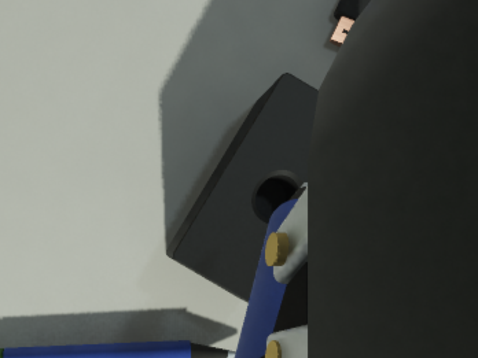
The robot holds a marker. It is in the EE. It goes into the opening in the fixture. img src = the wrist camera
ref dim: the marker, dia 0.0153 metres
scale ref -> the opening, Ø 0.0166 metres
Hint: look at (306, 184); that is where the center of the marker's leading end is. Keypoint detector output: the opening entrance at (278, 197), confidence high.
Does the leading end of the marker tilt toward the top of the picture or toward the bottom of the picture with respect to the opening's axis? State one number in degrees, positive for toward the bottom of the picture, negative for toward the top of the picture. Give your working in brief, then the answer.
Leading end at (306, 184)
50 mm back along its center line: (287, 277)
If it were straight, that would be at (363, 167)
The difference has a component of 110.1 px toward the bottom of the picture
At about 4.45 px/mm, that's 110.1 / 4.45 = 24.7 mm
Its back end leans asin(24.7 / 50) = 30° that way, so its leading end points toward the top of the picture
Answer: -30
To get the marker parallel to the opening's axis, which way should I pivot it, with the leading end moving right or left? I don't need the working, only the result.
left
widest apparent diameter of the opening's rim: 48 px
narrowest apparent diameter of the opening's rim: 42 px
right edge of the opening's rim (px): (300, 197)
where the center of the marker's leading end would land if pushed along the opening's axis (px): (263, 197)
